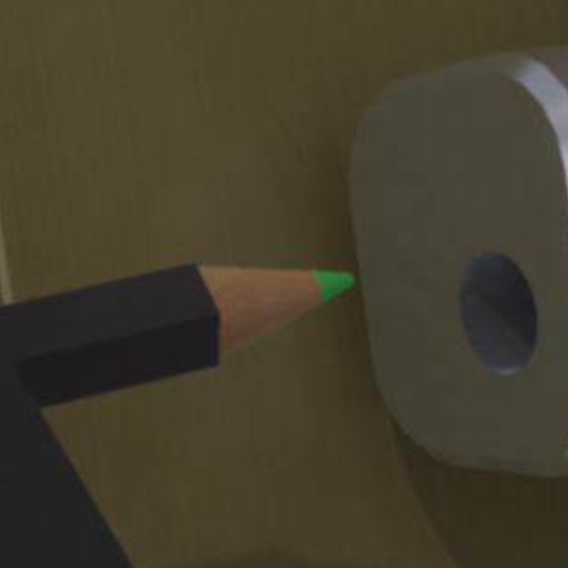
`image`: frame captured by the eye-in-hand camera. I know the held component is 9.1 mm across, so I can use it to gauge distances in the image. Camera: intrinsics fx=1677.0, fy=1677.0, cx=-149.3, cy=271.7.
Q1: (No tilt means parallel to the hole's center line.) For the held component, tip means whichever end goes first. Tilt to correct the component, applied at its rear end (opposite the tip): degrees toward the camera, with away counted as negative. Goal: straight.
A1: 3°
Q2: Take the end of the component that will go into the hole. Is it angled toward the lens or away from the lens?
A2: Toward the lens
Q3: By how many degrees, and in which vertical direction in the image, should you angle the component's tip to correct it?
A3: 4° down
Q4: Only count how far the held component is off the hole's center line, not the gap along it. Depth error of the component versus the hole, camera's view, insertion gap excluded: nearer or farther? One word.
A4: nearer
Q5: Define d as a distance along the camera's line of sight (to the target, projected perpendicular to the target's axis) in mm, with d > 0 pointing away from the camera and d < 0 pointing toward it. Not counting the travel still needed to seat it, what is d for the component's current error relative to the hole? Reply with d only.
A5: -1
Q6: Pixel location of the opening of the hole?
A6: (497, 312)
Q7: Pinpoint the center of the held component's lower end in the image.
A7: (350, 279)
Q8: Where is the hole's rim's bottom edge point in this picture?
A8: (507, 373)
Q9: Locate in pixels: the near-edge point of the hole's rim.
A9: (536, 307)
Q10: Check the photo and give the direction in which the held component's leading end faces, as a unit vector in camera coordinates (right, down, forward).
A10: [0.96, -0.21, 0.21]
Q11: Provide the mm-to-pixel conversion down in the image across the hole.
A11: 12.6
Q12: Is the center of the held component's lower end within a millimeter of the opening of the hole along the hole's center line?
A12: no
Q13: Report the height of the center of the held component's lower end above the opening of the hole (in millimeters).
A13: 13 mm
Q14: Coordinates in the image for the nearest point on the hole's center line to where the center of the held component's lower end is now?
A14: (355, 334)
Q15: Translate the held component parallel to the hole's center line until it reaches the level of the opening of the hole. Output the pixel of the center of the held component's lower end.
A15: (492, 258)
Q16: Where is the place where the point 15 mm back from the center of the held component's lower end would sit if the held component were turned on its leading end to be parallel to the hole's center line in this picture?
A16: (174, 305)
